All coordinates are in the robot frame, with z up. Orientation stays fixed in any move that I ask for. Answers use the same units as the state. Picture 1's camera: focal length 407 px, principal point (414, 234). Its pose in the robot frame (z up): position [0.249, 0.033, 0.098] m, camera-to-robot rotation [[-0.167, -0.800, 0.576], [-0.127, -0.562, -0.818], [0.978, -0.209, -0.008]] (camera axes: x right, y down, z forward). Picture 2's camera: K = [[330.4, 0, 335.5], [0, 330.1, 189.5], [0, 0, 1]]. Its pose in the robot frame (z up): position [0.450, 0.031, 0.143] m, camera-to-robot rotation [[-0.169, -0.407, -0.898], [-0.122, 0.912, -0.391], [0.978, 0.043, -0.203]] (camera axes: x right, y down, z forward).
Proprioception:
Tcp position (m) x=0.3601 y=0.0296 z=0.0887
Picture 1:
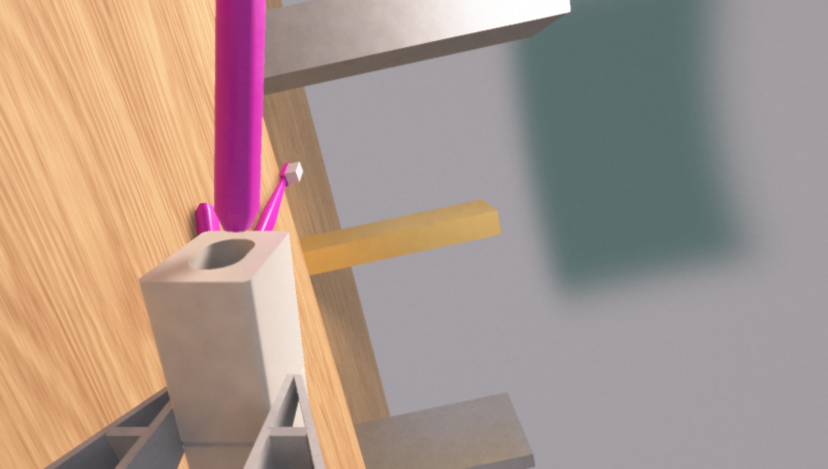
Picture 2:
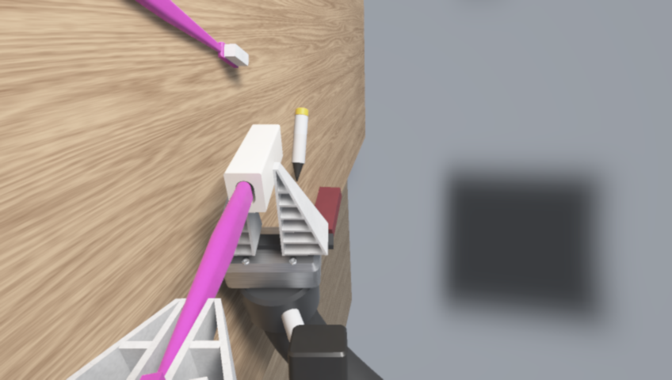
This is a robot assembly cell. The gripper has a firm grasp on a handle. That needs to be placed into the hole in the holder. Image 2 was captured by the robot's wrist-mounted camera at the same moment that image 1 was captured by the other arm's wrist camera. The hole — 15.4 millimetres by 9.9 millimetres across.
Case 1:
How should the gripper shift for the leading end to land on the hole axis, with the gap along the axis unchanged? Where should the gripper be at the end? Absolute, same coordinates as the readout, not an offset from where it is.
x=0.3569 y=0.0322 z=0.0868

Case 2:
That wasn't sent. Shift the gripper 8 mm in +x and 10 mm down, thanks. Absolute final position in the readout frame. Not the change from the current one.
x=0.3681 y=0.0296 z=0.0787
